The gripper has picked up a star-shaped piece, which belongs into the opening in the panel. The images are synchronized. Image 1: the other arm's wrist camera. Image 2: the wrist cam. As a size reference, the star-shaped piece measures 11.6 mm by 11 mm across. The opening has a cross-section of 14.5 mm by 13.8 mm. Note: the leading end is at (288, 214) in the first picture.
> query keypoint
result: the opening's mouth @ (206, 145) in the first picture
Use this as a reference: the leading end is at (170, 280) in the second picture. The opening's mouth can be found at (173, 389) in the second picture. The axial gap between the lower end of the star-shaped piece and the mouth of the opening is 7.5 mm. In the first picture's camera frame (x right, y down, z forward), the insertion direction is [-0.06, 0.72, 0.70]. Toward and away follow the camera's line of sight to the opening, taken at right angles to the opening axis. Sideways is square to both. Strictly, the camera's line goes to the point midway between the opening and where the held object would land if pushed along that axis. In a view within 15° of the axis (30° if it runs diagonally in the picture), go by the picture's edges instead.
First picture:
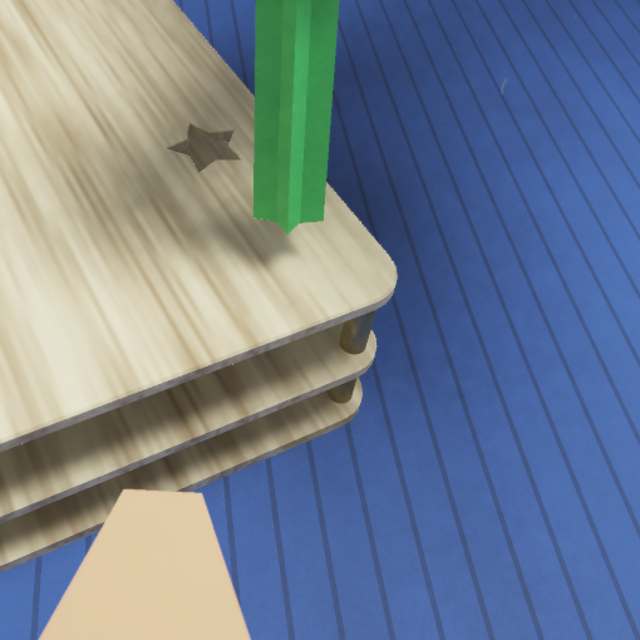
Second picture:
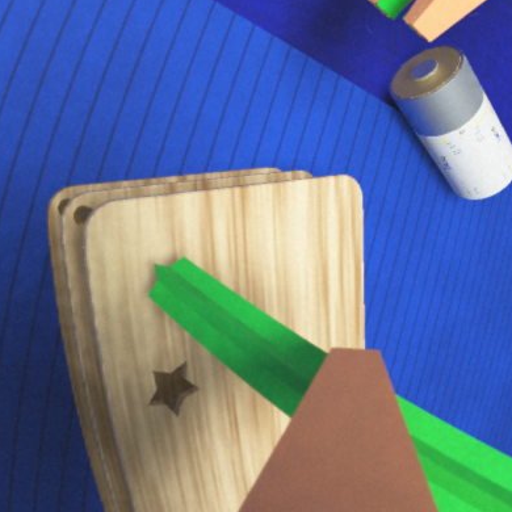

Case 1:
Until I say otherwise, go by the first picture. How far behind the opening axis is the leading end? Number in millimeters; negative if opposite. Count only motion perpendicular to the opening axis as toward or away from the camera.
-24.6

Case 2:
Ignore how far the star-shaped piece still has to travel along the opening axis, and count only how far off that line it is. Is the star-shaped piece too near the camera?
Yes

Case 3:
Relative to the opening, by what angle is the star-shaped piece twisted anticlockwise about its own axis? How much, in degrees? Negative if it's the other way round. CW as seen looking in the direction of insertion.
4

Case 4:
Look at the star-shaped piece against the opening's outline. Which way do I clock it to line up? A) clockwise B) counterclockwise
A

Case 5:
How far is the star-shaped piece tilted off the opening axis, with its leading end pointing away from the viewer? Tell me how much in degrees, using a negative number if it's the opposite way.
-7

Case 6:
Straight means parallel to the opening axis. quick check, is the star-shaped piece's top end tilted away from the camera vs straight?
yes
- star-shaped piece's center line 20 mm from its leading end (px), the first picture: (292, 109)
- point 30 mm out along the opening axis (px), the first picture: (214, 9)
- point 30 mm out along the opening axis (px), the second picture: (242, 442)
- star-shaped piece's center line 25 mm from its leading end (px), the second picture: (232, 330)
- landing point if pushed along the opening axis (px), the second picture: (156, 273)
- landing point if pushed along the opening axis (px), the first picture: (283, 245)
